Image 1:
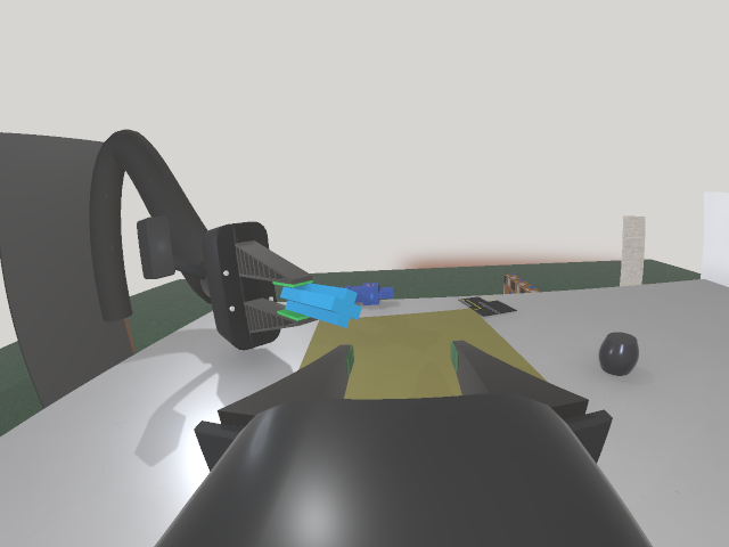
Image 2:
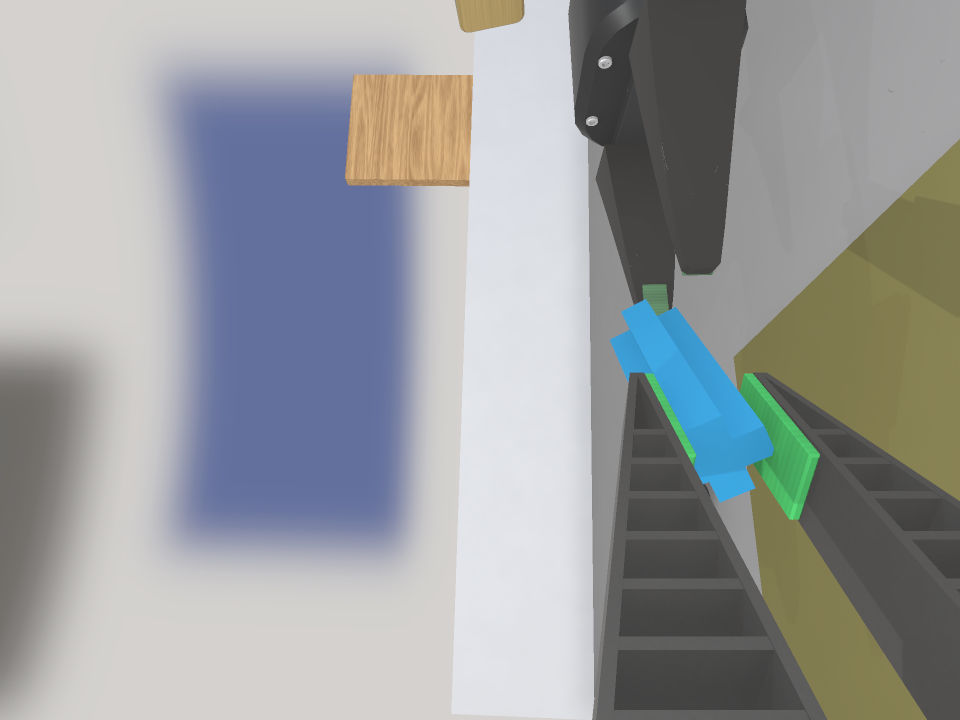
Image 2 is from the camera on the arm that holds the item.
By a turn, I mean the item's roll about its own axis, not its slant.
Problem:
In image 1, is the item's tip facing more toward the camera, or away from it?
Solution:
Toward

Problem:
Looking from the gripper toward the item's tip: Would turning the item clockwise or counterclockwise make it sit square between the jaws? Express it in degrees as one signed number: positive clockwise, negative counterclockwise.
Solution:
30

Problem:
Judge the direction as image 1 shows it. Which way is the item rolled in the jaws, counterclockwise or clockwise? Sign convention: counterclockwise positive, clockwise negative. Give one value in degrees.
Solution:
-30
